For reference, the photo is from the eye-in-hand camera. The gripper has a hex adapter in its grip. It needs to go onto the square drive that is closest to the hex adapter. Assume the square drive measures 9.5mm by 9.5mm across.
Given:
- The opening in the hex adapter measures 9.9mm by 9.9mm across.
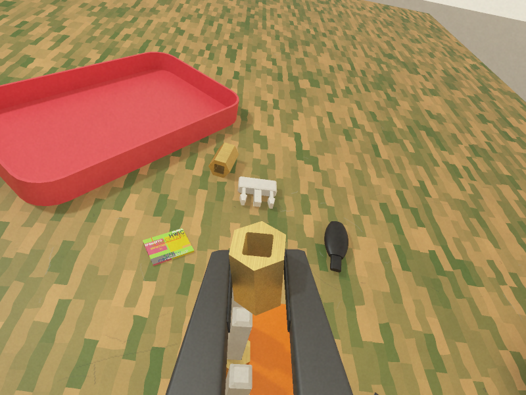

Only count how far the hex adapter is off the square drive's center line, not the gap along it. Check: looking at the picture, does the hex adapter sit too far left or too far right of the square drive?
Too far right
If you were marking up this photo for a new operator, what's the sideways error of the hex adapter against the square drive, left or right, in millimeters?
Right, 3.7 mm
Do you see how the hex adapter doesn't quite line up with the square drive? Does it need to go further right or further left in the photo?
It needs to go further left.
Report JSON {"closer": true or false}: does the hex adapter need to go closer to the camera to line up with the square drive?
{"closer": false}
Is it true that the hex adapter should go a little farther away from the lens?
Yes
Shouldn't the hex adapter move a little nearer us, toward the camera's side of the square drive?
No
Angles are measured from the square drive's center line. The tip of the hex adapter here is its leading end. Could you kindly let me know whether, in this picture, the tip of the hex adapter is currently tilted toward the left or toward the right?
The tip is tilted toward the right.
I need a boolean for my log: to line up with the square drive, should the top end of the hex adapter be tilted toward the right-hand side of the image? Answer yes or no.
yes
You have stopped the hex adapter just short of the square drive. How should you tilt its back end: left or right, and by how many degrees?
Right, 9°
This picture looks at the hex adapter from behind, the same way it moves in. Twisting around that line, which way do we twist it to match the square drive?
Counterclockwise.
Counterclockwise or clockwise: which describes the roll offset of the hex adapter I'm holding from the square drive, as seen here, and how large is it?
Clockwise, 8°.
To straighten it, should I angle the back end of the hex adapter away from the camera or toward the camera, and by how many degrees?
Away from the camera, 3 degrees
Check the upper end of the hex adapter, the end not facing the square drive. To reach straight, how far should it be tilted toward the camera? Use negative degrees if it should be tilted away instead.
-3°
